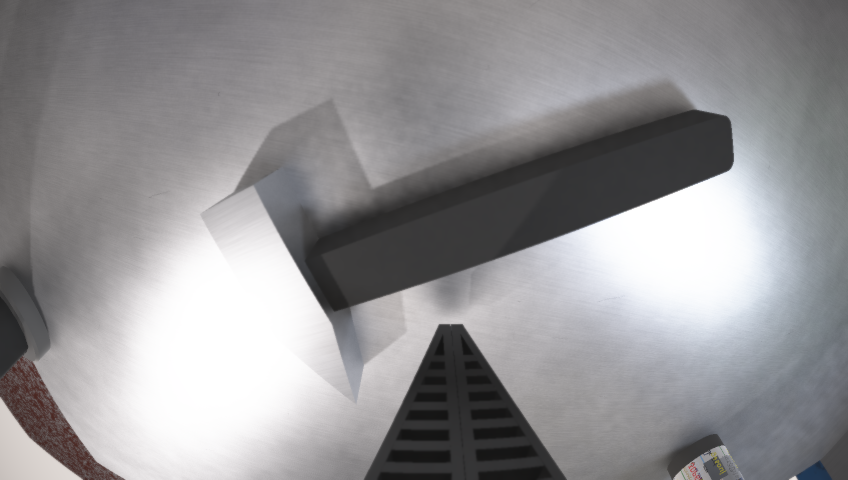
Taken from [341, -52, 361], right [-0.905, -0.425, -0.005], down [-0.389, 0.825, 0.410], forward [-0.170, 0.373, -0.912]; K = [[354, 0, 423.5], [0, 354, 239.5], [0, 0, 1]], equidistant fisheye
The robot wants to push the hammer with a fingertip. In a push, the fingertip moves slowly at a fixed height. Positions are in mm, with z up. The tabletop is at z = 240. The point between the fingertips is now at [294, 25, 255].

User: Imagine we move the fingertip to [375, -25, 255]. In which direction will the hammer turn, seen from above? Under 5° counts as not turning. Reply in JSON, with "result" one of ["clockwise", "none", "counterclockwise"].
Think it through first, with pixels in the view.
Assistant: The push goes from [449, 338] to [289, 130].
In the view, it goes mostly up.
The center of mass is at [314, 273]. Projected to the push's height, it's at [311, 277].
The push's line passes right of the center of mass.
Pushing up, right of the center of mass, turns it counterclockwise.
Answer: {"result": "counterclockwise"}

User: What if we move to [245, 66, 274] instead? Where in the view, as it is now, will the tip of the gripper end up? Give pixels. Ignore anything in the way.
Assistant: [504, 455]
